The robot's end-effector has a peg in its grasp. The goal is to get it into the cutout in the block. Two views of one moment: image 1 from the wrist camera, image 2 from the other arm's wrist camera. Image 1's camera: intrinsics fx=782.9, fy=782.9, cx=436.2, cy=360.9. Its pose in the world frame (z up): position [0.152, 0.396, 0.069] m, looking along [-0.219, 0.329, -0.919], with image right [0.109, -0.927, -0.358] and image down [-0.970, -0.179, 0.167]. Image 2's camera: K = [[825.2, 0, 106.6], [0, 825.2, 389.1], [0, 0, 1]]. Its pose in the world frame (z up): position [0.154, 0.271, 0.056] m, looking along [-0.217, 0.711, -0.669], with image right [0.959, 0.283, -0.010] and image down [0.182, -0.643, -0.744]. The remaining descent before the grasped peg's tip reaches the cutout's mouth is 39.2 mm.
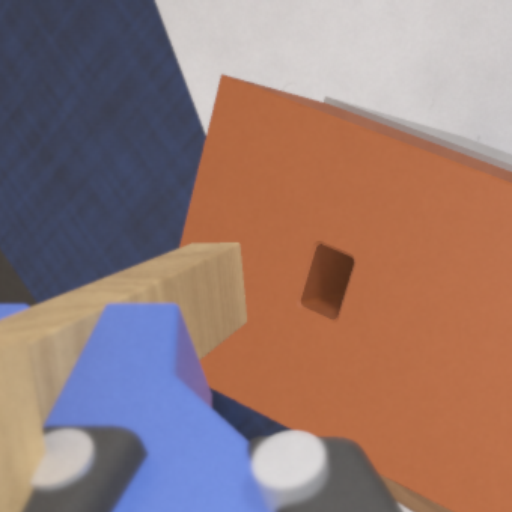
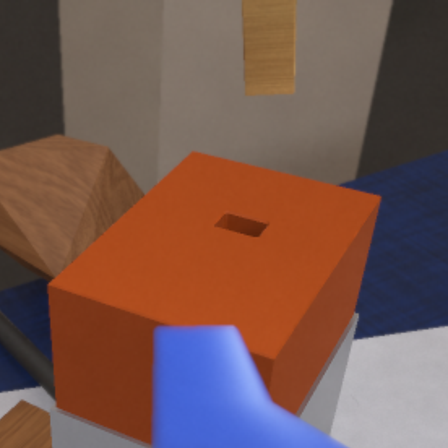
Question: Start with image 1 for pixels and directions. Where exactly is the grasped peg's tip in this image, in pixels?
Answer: [219, 283]
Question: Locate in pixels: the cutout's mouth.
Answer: [325, 282]
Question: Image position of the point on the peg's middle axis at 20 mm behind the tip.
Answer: [157, 320]
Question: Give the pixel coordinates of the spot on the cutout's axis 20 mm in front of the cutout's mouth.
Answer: [263, 291]
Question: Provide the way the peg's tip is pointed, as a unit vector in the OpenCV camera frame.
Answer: [0.07, -0.29, 0.95]
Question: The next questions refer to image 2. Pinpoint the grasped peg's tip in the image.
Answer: [270, 84]
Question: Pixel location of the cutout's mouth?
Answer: [241, 223]
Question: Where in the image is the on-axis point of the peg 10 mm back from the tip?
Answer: [269, 46]
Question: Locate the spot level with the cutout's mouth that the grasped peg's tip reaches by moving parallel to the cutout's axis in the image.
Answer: [251, 236]
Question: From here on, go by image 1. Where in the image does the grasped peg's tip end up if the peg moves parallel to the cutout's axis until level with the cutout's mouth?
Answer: [354, 266]
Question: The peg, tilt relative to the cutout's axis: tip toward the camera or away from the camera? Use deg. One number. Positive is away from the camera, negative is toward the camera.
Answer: 16
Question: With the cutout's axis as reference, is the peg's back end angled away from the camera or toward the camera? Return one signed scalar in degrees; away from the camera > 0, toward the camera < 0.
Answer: -16
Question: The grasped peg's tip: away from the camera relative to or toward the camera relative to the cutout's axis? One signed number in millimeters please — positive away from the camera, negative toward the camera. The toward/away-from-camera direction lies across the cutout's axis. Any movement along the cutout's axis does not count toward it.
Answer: -6
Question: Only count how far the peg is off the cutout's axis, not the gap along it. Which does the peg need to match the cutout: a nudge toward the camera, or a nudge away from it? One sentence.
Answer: It needs a nudge away from the camera.
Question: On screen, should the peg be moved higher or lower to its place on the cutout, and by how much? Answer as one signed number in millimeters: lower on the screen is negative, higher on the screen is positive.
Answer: -2 mm
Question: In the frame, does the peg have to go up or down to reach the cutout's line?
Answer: It has to go down in the frame.
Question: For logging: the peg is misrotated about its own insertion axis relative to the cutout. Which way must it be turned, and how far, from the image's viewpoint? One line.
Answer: clockwise 20 degrees
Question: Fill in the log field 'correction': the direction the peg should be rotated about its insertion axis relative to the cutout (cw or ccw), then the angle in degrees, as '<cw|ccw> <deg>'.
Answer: cw 20
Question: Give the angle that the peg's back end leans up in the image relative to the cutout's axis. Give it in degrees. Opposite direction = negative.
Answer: -9
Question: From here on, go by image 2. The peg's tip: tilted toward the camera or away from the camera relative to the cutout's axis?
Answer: away
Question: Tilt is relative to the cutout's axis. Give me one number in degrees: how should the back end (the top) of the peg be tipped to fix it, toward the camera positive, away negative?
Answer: -17°
